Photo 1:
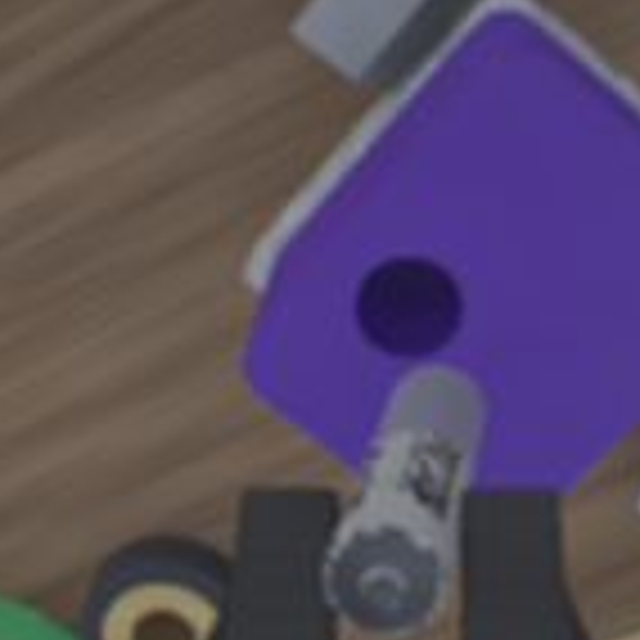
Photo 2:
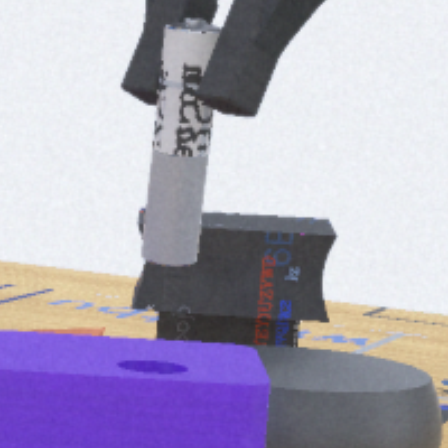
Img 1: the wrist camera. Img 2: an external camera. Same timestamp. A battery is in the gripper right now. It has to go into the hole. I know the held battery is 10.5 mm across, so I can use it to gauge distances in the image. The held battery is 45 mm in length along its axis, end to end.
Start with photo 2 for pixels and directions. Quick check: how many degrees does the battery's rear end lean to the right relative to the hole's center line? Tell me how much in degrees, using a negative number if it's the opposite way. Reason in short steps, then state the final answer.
Tip at [168, 259]
30 mm back along its center line: [186, 102]
If it were straight, that would be at [180, 99]
The difference has a component of 5.8 px to the right
At about 5.49 px/mm, that's 5.8 / 5.49 = 1.1 mm
Its rear end leans asin(1.1 / 30) = 2° that way, so its tip points to the left
So: +2

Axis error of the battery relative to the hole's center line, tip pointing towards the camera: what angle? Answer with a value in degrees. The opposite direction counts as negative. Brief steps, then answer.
If it were straight, the battery would be seen about 82° from end-on
It's seen about 76° from end-on
Its rear end leans 82 - 76 = 6° nearer to the camera, so its tip points further from the camera
So: -6

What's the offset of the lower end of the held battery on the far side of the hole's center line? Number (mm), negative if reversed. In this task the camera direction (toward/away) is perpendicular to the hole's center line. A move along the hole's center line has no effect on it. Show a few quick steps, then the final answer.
Photo 2: tip at [168, 259], hole at [152, 366]
Photo 1: tip at [437, 409], hole at [408, 308]
Let g be the gap along the axis, d the offset away from photo 2's camera, and s the offset to the right in photo 2
s ≈ 1.4 mm
In photo 2 it looks 20.3 mm out along the axis: 0.98 g + 0.18 d = 20.3
In photo 1 it looks 3.7 mm across the axis (right is positive): 0.76 d - 0.65 s = 3.7
Solving: g = 19.6 mm, d = 6.1 mm
So: +6.1

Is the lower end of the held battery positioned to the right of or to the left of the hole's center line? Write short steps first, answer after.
Tip at [168, 259], hole at [152, 366]
Gap along the axis ≈ 19.5 mm
Pushed straight in, it lands at [160, 361]
Its miss has a component of 7.8 px to the right
Scale that way ≈ 5.38 px/mm
Offset = 7.8 / 5.38 = 1.4 mm
So: Right
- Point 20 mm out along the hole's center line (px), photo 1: [406, 366]
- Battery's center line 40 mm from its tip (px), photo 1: [390, 563]
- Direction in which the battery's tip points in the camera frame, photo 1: [0.11, -0.41, 0.91]
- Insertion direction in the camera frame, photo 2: [-0.04, 0.98, 0.19]
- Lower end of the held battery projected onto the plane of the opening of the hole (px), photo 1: [437, 348]
